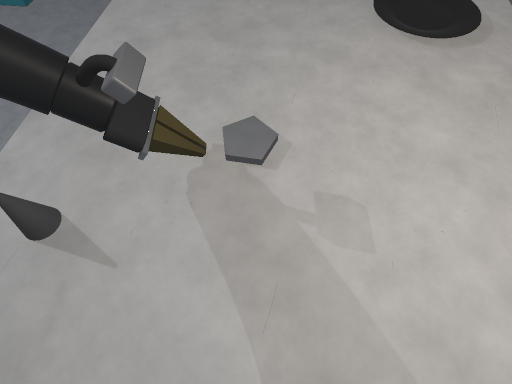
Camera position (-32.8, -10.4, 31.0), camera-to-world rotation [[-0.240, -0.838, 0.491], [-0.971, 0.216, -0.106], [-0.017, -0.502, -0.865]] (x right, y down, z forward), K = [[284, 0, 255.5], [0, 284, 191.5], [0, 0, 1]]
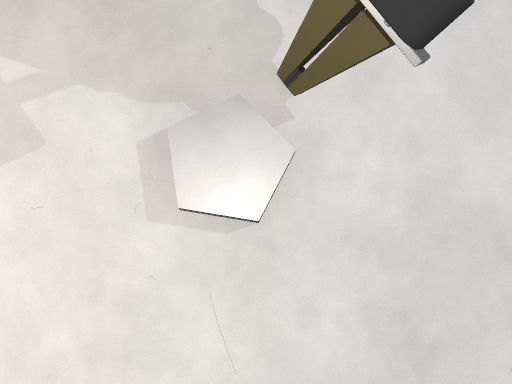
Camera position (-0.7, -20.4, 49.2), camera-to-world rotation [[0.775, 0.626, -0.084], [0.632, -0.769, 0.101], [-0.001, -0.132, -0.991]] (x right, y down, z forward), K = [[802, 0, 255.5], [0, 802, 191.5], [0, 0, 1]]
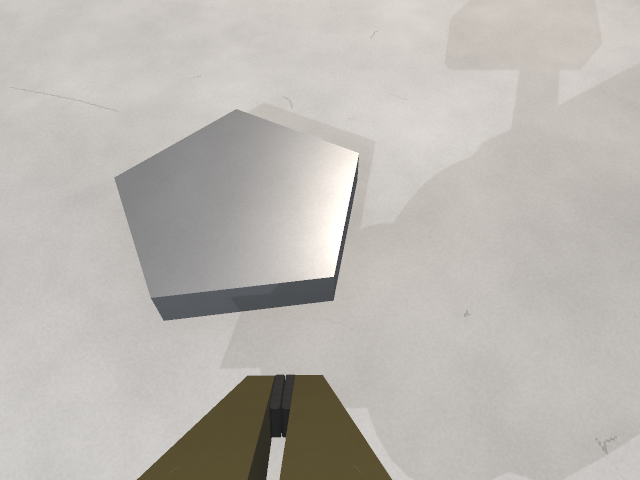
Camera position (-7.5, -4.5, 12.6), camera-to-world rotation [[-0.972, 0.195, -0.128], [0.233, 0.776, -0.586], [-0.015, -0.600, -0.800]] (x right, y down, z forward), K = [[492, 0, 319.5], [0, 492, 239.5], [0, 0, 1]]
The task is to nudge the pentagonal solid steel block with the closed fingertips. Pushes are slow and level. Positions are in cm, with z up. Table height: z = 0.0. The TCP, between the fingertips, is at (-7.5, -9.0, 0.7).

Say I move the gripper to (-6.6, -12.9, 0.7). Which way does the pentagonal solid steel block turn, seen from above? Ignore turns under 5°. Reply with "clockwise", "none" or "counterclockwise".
clockwise

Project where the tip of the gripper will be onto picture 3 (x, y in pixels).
(229, 268)

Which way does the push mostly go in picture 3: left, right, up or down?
up

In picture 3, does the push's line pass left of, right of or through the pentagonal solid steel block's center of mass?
Left of it

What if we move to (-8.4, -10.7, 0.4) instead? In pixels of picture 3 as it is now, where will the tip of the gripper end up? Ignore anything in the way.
(306, 324)
